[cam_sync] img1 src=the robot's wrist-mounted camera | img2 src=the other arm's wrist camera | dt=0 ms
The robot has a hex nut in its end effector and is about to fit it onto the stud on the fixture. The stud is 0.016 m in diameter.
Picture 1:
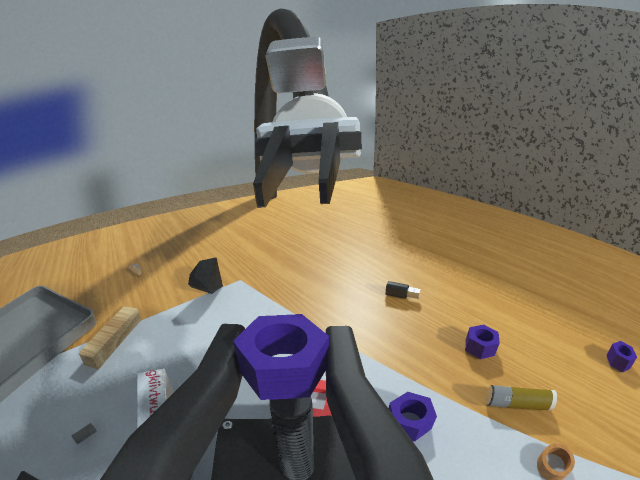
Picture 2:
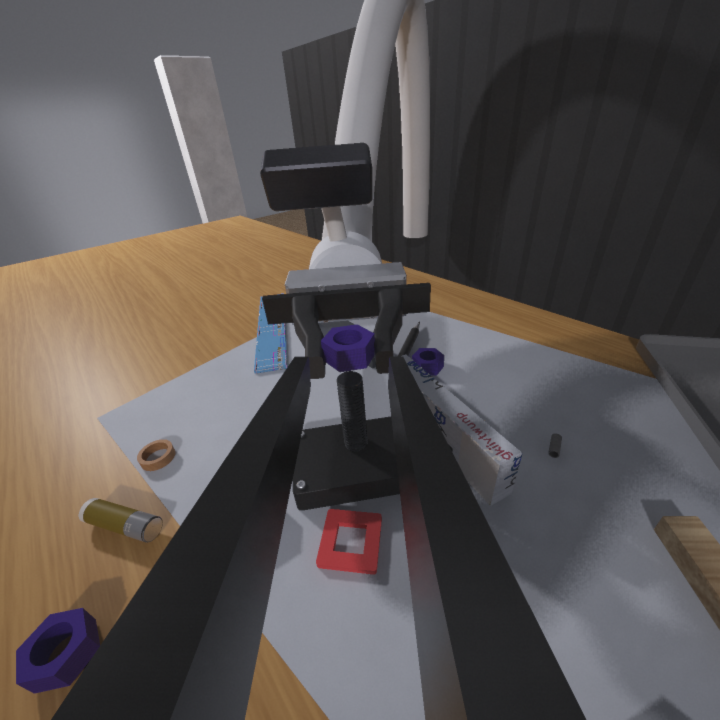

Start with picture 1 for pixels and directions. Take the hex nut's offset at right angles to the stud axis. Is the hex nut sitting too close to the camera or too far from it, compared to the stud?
Too far

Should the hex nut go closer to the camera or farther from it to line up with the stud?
Closer

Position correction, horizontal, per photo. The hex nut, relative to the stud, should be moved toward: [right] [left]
Right
